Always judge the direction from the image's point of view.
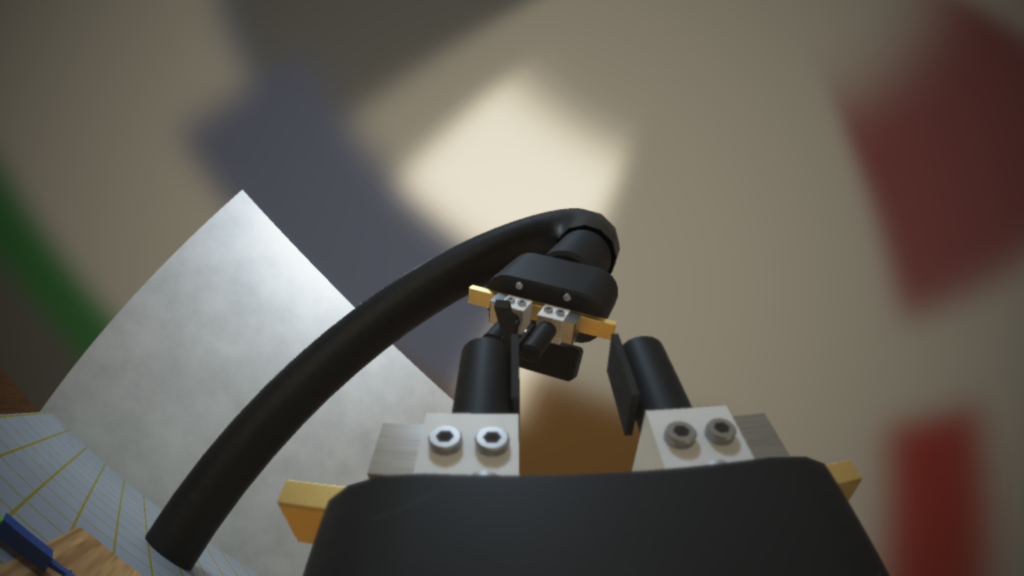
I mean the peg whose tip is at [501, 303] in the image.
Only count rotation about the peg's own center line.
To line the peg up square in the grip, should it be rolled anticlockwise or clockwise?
Clockwise
